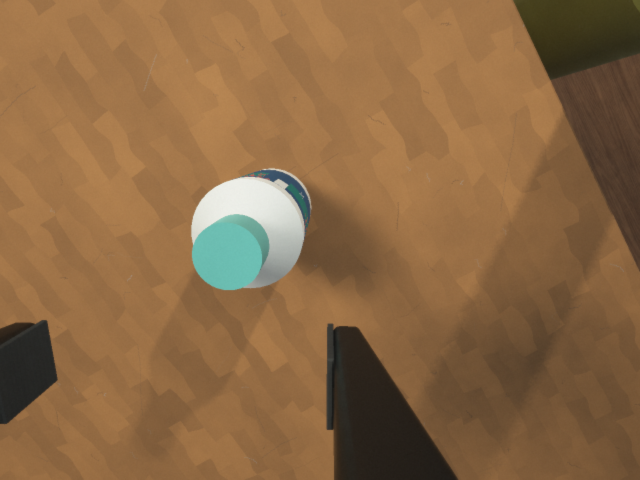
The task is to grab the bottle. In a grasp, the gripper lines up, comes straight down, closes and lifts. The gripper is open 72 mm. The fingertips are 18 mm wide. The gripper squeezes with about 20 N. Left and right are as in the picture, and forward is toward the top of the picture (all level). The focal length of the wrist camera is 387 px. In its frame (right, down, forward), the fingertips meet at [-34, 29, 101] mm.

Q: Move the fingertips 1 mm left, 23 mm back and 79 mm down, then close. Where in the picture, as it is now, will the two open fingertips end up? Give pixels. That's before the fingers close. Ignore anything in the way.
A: [174, 310] and [325, 311]

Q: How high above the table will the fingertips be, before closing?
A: 106 mm

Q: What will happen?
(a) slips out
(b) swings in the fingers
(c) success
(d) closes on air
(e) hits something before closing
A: d

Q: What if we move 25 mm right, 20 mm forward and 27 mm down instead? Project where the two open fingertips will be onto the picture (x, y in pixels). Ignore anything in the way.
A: [178, 250] and [407, 251]
